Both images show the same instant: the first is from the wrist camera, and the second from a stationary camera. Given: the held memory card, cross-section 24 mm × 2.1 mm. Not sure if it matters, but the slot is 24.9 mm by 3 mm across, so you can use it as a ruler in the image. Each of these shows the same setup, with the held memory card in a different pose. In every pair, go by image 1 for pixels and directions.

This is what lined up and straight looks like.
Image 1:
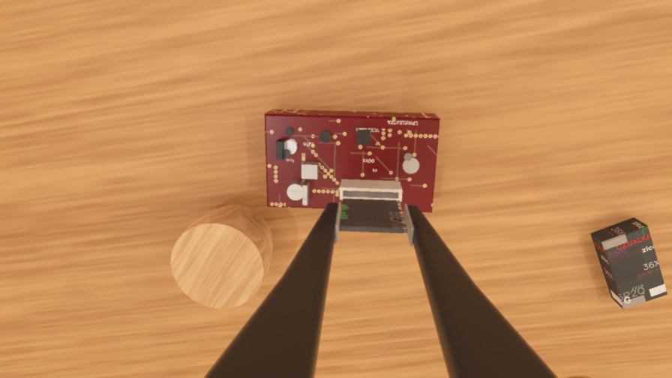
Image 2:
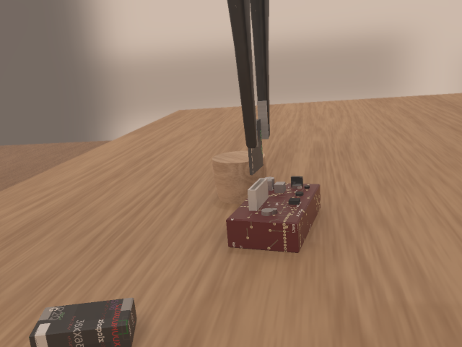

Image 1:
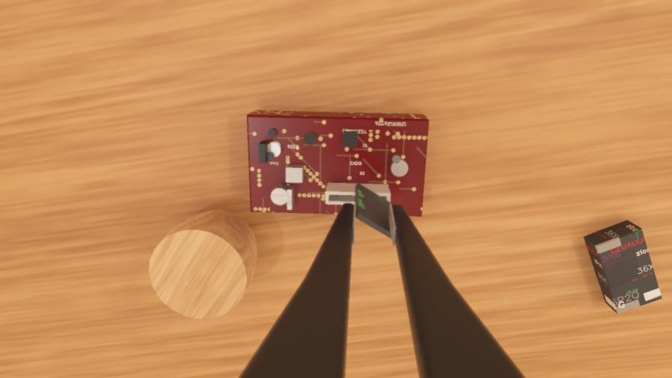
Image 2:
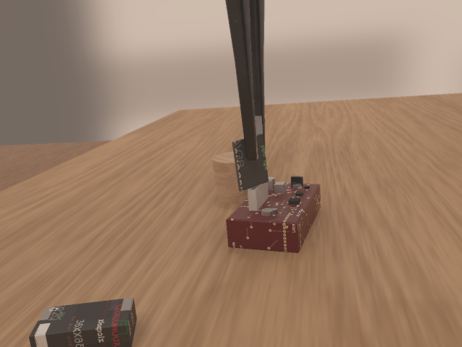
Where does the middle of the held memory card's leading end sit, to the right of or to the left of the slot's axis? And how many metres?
right, 0.0095 m

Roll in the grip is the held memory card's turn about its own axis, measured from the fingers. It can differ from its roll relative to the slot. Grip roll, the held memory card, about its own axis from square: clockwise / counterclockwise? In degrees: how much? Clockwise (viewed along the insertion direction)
clockwise, 31°

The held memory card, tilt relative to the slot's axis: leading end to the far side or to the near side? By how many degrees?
near side, 4°

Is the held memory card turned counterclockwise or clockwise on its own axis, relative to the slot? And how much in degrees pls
clockwise, 31°
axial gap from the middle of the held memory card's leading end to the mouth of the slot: 0.0014 m
